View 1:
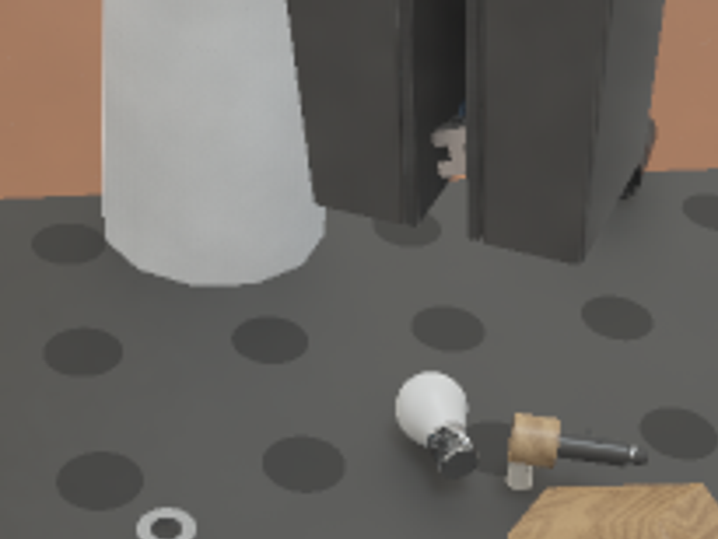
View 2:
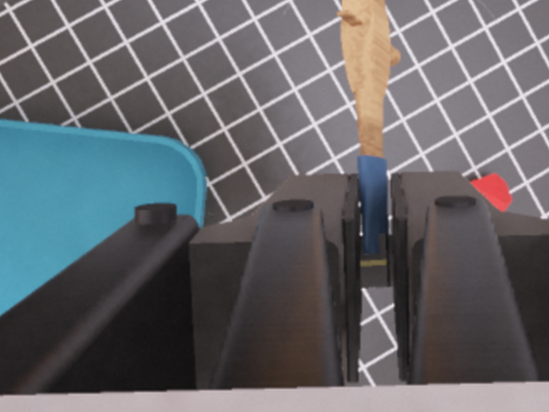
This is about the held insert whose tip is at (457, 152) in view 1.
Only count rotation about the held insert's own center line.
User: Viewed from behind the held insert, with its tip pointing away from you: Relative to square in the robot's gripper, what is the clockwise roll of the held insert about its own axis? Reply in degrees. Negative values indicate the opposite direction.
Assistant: +19
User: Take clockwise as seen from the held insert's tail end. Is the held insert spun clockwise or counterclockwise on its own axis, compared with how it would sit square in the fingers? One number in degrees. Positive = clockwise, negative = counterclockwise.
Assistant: +19
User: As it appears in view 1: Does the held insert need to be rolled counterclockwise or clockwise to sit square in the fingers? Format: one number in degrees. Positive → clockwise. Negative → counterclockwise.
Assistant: +19
